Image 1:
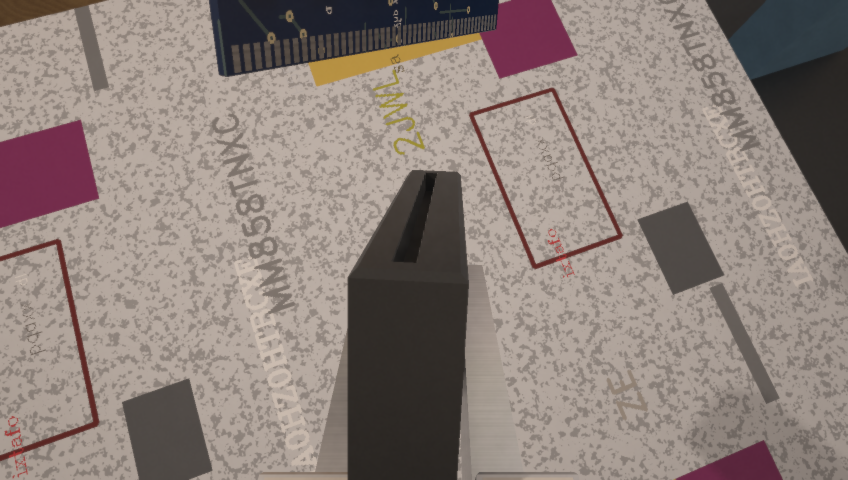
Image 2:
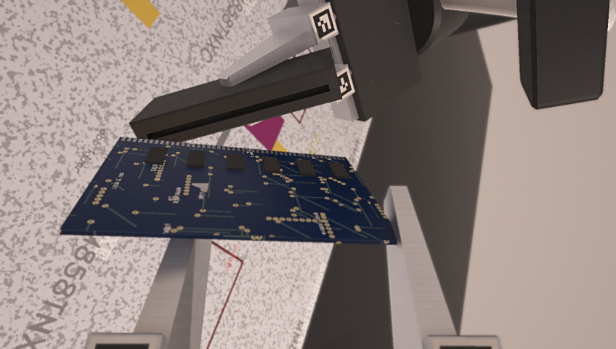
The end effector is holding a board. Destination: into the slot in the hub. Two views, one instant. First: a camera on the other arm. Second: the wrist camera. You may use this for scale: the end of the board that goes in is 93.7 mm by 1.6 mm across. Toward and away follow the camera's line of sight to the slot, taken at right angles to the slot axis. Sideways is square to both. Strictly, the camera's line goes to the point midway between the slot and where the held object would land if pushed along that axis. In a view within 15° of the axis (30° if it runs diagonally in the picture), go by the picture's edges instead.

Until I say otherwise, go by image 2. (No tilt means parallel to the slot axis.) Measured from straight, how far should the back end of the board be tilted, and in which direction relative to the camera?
8°, away from the camera
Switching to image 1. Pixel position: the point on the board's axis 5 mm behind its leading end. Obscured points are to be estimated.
(403, 19)
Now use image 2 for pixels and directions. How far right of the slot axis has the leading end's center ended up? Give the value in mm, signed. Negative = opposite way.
8.1
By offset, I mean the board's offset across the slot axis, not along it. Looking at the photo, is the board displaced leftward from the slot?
No
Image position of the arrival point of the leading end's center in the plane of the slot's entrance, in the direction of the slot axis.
(250, 119)
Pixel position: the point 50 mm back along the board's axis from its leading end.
(247, 210)
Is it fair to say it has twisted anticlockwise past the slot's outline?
No
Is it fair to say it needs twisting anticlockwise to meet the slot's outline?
Yes
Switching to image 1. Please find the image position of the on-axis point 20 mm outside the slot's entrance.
(425, 112)
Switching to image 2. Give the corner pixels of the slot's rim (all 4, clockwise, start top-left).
(146, 134), (326, 84), (328, 91), (149, 140)
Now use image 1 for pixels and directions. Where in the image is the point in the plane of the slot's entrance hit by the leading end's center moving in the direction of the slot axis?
(399, 205)
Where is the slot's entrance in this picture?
(422, 200)
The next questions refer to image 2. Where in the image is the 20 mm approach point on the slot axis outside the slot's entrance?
(227, 130)
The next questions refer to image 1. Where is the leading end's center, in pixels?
(403, 45)
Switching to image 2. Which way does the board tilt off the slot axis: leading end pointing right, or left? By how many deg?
Left, 9°
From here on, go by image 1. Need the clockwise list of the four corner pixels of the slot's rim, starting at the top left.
(425, 172), (436, 173), (416, 261), (393, 260)
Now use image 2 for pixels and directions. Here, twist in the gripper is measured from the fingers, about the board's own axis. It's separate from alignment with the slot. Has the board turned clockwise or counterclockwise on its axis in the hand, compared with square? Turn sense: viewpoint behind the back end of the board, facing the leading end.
Clockwise
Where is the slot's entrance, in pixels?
(235, 113)
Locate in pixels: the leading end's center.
(240, 149)
